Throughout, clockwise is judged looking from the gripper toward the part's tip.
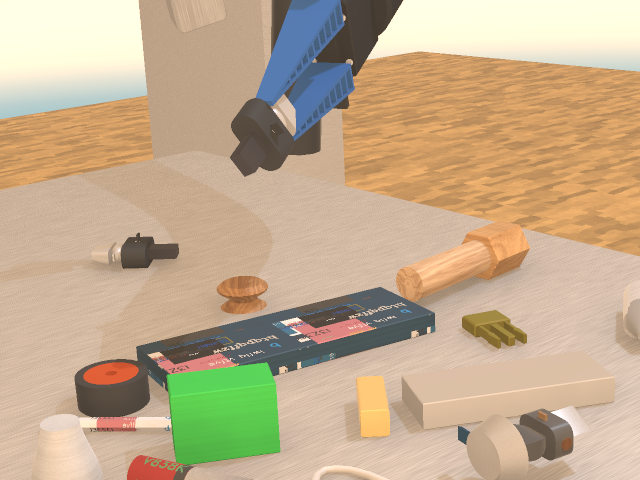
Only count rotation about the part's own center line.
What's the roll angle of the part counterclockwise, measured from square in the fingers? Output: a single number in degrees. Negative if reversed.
-27
